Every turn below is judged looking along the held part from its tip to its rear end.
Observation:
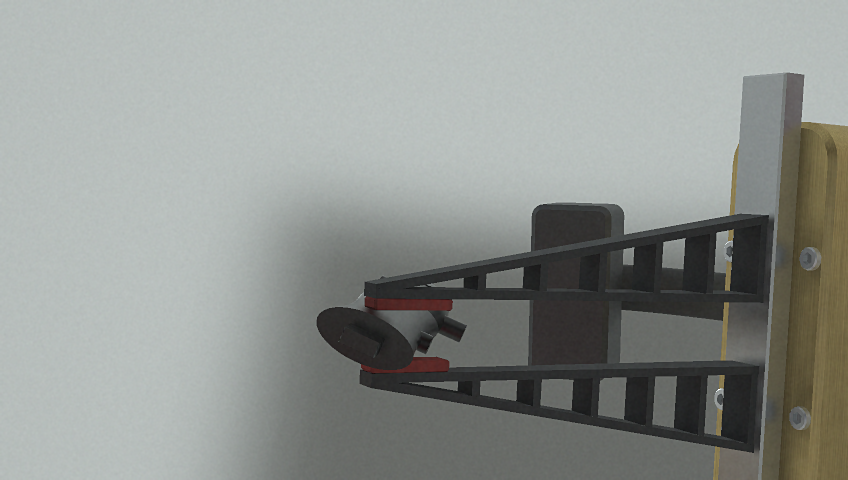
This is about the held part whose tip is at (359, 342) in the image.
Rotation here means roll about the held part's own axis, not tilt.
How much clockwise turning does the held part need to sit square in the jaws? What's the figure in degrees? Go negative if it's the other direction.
-21
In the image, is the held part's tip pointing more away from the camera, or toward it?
toward
